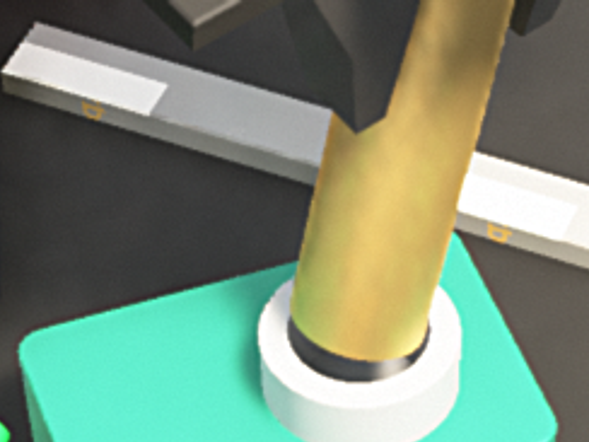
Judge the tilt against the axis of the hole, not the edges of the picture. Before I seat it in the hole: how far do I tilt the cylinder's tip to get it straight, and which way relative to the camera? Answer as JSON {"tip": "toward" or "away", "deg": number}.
{"tip": "away", "deg": 9}

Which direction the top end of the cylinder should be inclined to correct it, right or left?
It should be inclined to the left.

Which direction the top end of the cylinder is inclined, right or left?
It is inclined to the right.

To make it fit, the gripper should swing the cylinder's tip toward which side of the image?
Right

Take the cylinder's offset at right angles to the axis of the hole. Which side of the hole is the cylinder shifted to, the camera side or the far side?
The camera side, 1.0 mm.
